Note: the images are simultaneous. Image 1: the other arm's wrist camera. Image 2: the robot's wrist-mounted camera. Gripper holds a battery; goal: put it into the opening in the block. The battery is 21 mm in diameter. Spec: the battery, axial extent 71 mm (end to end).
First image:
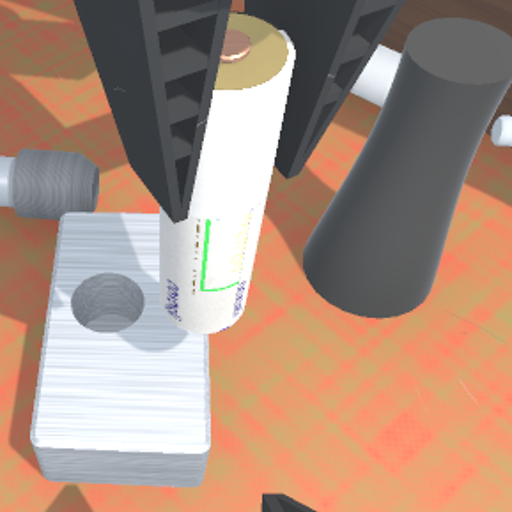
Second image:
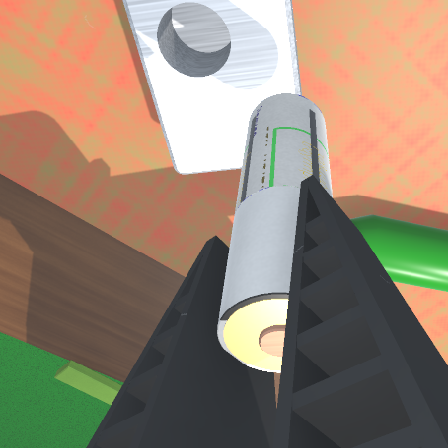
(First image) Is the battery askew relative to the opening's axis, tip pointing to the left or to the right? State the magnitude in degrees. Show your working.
Tip at [202, 297]
50 mm back along its center line: [217, 145]
If it were straight, that would be at [221, 139]
The difference has a component of 4.7 px to the left
At about 5.54 px/mm, that's 4.7 / 5.54 = 0.8 mm
Its rear end leans asin(0.8 / 50) = 1° that way, so its tip points to the right
Answer: Right, 1 degree

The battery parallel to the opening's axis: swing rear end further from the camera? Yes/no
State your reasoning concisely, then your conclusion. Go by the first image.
If it were straight, the battery would be seen about 36° from end-on
It's seen about 34° from end-on
Its rear end leans 36 - 34 = 2° nearer to the camera, so its tip points further from the camera
Answer: Yes

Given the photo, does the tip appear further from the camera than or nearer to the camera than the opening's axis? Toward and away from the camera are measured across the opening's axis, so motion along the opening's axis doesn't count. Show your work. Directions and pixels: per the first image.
The first image: tip at [202, 297], opening at [107, 302]
The second image: tip at [286, 128], opening at [194, 41]
Let g be the gap along the axis, d the offset away from the first image's camera, and s the offset to the right in the first image
s ≈ 25.4 mm
In the first image it looks -0.9 mm out along the axis: 0.58 g + 0.81 d - 0.09 s = -0.9
In the second image it looks 8.1 mm out along the axis: 0.34 g - 0.73 d - 0.59 s = 8.1
Solving: g = 28.2 mm, d = -18.5 mm
Answer: Nearer

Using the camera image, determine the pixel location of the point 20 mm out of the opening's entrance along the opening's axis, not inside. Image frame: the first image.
[104, 259]

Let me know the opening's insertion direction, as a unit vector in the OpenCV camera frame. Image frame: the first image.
[0.04, 0.56, 0.83]

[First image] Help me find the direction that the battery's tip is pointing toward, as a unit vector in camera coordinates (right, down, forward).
[0.06, 0.53, 0.85]

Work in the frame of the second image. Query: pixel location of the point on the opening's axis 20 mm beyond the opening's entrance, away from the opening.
[183, 65]

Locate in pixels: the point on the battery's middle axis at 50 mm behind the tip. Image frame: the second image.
[283, 254]

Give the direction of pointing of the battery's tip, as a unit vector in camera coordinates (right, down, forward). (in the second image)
[0.02, -0.64, 0.76]

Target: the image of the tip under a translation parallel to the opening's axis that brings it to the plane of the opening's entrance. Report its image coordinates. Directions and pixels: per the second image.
[286, 88]

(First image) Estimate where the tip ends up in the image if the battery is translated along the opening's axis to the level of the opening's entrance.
[195, 356]

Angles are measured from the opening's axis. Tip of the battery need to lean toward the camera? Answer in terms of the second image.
No

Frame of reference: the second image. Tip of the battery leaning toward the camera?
Yes
